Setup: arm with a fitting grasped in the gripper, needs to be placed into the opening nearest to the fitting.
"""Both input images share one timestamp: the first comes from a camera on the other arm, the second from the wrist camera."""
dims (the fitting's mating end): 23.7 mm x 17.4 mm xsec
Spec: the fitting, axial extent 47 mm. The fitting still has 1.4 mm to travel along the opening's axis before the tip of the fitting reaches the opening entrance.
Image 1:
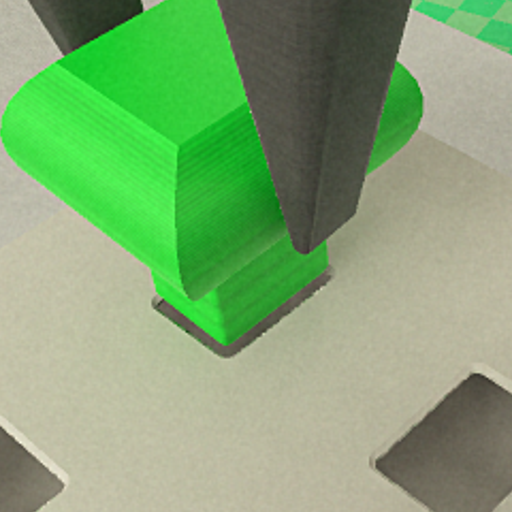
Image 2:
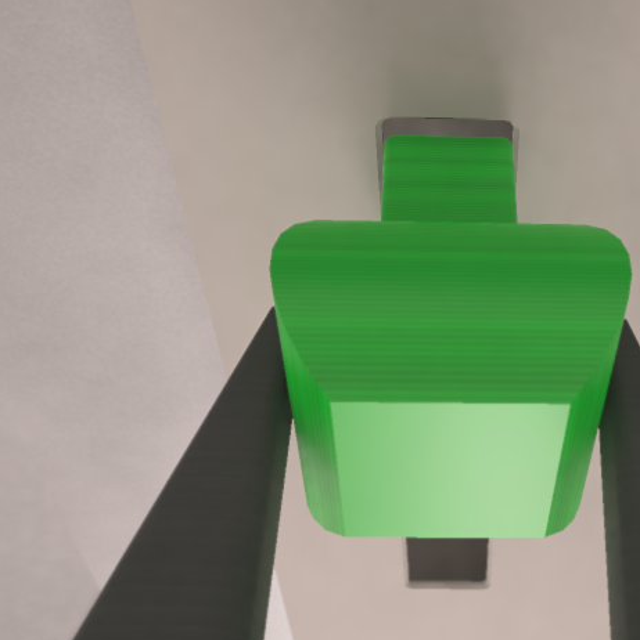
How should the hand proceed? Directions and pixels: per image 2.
It's lined up and straight, so slide it straight in.
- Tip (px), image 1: [244, 281]
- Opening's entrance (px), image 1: [244, 287]
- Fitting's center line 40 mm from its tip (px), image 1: [209, 90]
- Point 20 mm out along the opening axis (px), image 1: [230, 197]
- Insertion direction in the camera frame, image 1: [0.01, 0.70, 0.72]
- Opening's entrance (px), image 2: [447, 189]
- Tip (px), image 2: [447, 196]
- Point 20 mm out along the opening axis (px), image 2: [444, 290]
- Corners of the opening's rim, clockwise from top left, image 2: [380, 121], [513, 124], [506, 250], [388, 248]
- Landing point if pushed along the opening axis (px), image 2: [447, 189]
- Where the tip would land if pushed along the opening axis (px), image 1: [244, 287]
